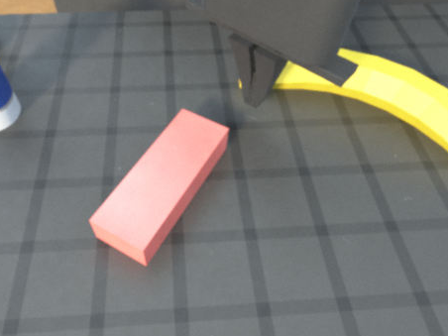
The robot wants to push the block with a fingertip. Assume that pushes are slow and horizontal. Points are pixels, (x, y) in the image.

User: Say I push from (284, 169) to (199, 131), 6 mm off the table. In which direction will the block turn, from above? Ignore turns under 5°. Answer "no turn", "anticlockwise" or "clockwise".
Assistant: anticlockwise
